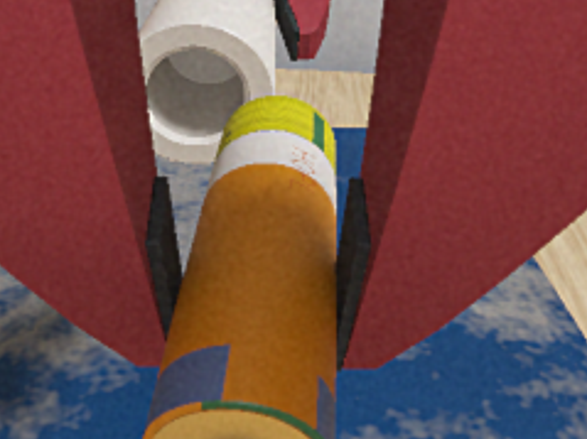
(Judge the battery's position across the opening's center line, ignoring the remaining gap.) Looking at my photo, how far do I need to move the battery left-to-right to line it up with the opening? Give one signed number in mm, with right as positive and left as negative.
-17.9 mm

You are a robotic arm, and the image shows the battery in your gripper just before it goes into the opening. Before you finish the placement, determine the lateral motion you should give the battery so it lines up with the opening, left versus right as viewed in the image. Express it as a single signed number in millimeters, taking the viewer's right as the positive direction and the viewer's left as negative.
-17.9 mm

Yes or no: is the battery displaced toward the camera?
Yes

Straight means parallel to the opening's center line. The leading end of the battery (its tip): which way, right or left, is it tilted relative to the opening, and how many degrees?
Right, 3°

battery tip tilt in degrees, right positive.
3

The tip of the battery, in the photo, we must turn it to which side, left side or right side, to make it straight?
left
